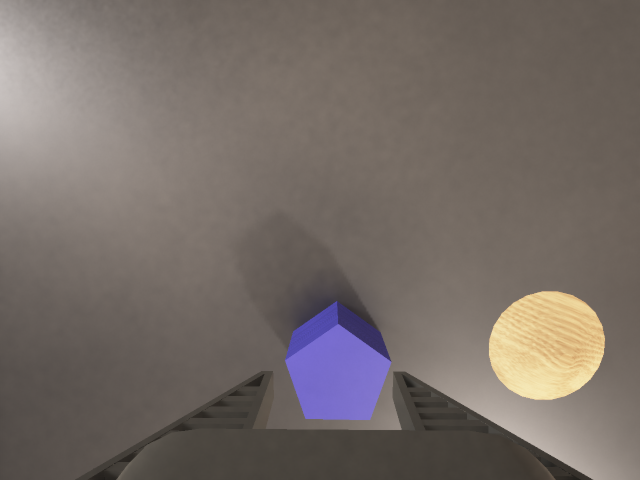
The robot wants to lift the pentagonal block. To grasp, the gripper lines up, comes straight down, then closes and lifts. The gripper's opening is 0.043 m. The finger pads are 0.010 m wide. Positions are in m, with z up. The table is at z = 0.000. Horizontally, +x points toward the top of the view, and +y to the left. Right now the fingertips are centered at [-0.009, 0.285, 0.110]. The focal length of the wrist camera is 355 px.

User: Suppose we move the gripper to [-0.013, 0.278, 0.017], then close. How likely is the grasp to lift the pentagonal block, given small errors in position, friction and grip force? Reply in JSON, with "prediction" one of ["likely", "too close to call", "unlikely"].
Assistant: {"prediction": "unlikely"}

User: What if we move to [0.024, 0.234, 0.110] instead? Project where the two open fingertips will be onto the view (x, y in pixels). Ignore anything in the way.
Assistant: [418, 297] and [544, 296]

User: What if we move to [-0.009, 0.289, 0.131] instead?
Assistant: [248, 420] and [391, 421]

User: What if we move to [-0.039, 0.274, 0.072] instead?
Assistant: [311, 402] and [402, 402]
